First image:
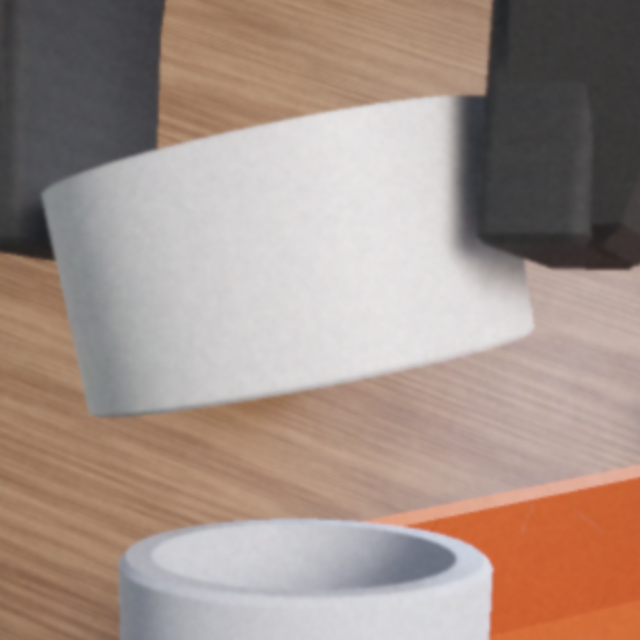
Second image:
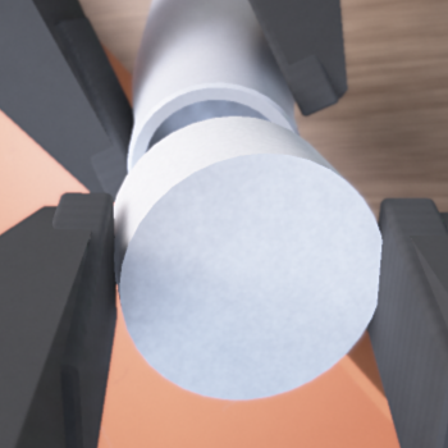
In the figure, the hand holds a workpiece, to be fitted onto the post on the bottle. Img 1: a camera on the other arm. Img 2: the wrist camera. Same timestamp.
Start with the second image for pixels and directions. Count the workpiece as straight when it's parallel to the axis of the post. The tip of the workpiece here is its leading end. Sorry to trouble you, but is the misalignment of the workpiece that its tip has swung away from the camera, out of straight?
Yes

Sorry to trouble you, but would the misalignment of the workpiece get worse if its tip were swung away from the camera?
Yes

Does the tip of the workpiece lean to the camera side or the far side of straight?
It leans to the far side, by 3°.

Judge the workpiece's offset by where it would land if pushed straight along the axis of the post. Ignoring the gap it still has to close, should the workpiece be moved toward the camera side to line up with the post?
Yes

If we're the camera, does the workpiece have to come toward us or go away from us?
toward us

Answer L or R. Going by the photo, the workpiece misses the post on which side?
R

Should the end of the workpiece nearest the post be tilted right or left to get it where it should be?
right
